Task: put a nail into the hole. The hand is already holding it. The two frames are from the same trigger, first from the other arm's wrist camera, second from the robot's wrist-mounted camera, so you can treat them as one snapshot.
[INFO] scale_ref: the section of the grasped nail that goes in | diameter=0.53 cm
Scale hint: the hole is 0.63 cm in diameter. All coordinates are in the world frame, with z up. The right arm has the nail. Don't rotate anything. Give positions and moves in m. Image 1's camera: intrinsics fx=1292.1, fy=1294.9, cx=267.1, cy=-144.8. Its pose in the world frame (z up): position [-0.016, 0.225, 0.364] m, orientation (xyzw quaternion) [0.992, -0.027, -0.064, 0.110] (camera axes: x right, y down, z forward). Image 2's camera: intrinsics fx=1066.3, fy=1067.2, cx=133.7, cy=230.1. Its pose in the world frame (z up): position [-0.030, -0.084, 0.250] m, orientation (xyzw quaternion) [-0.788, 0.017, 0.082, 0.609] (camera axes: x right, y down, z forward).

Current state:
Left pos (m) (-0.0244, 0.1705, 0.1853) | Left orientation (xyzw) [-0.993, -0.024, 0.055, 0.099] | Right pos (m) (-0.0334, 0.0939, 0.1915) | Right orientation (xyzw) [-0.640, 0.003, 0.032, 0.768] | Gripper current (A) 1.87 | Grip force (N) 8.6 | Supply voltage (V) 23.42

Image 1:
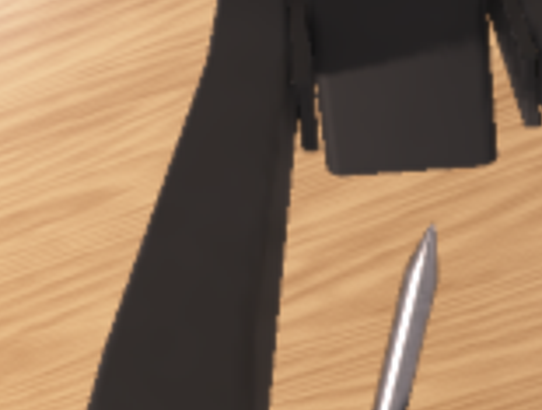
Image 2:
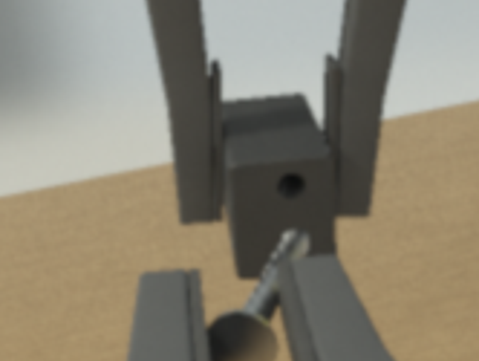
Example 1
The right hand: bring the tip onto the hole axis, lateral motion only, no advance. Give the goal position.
(-0.0333, 0.0933, 0.1947)
